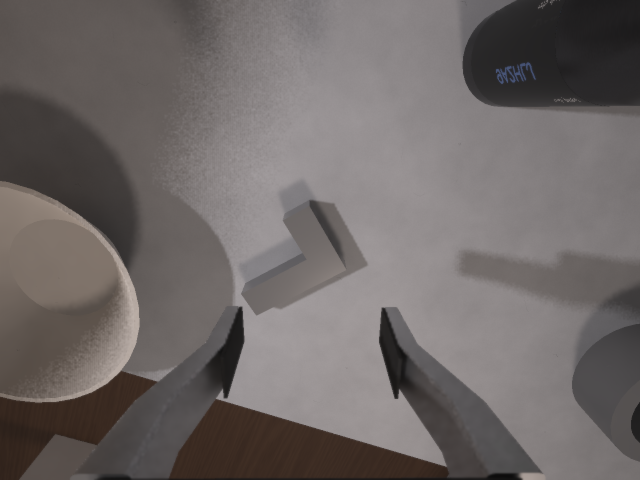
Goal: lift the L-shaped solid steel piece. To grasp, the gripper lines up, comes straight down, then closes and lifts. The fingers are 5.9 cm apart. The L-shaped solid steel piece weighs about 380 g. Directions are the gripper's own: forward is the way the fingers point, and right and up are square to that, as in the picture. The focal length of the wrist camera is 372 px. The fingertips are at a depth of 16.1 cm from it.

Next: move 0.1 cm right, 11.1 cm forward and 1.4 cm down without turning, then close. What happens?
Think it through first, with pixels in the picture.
Open fingertips: (273, 257) and (354, 258)
Their height above the table: 2.7 cm
Way in: clear.
Between the pads: nothing. They close 0.8 cm short of it.
Answer: The fingers miss it, and close on air.

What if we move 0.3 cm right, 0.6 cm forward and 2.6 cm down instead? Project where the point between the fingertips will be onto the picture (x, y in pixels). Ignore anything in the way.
(317, 365)

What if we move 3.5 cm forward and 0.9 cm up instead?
(312, 271)

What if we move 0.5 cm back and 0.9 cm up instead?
(312, 312)

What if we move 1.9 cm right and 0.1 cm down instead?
(355, 326)

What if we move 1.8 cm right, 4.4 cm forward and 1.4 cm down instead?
(345, 303)

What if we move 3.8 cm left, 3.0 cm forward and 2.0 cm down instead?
(239, 326)

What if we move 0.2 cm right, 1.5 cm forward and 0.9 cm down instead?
(315, 323)

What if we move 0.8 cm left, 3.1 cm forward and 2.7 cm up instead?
(296, 240)
